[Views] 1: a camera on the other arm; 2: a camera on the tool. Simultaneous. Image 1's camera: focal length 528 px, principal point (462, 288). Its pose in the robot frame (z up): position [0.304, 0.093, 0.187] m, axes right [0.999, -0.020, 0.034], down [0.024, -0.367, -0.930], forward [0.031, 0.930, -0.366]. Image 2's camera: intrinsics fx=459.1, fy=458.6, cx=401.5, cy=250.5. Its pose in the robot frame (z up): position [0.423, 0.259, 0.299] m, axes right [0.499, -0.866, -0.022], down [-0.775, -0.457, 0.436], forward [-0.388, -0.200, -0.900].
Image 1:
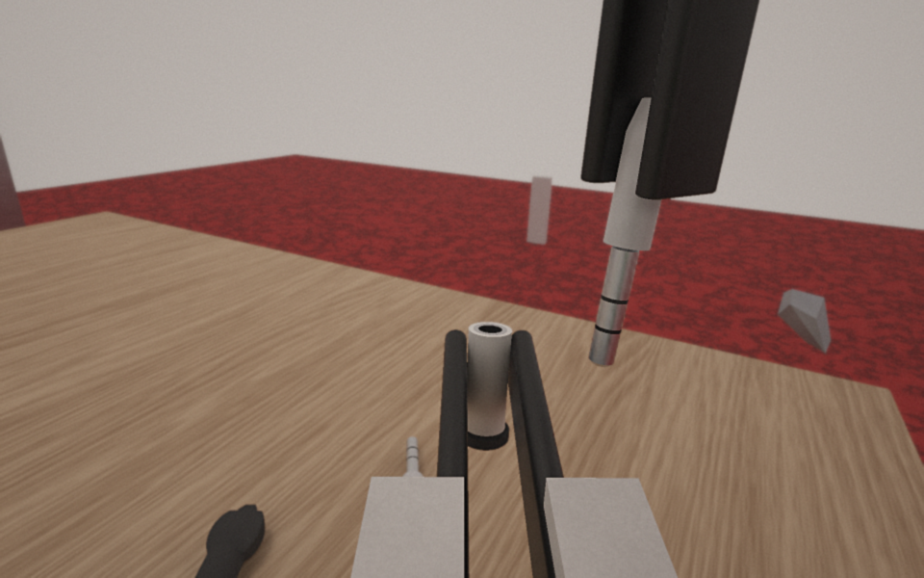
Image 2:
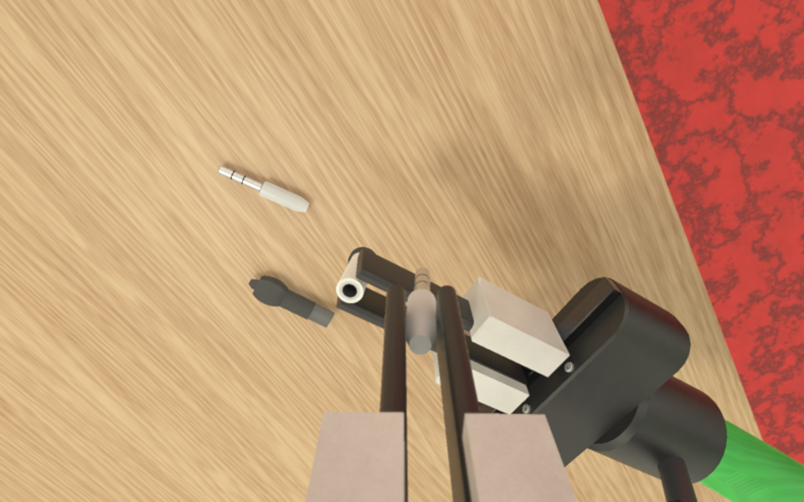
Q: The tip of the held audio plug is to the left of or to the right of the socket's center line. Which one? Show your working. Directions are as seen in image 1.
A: Tip at (600, 363), socket at (490, 329)
Gap along the axis ≈ 0.3 mm
Pushed straight in, it lands at (600, 364)
Its miss has a component of 112.0 px to the right
Scale that way ≈ 3.77 px/mm
Offset = 112.0 / 3.77 = 29.7 mm
=> right
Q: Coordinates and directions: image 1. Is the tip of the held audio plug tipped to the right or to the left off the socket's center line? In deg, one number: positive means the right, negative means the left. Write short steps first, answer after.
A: Tip at (600, 363)
30 mm back along its center line: (626, 245)
If it were straight, that would be at (615, 244)
The difference has a component of 11.5 px to the right
At about 4.44 px/mm, that's 11.5 / 4.44 = 2.6 mm
Its tail end leans asin(2.6 / 30) = 5° that way, so its tip points to the left
=> -5
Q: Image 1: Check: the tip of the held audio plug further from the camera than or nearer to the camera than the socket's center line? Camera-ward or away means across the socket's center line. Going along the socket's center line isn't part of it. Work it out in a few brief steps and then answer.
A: Image 1: tip at (600, 363), socket at (490, 329)
Image 2: tip at (422, 273), socket at (349, 290)
Let g be the gap along the axis, d the offset away from image 1's camera, and s the offset to the right in image 1
s ≈ 29.7 mm
In image 1 it looks -6.6 mm out along the axis: 0.94 g + 0.33 d - 0.03 s = -6.6
In image 2 it looks 25.6 mm across the axis (right is positive): -0.96 d + 0.29 s = 25.6
Solving: g = 0.1 mm, d = -17.7 mm
=> nearer
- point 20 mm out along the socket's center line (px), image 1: (494, 261)
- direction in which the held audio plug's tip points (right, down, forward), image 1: [-0.13, 0.95, 0.27]
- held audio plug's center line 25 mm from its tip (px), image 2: (421, 296)
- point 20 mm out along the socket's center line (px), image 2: (339, 312)
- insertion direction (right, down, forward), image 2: [0.11, -0.37, 0.92]
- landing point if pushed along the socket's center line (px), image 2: (422, 273)
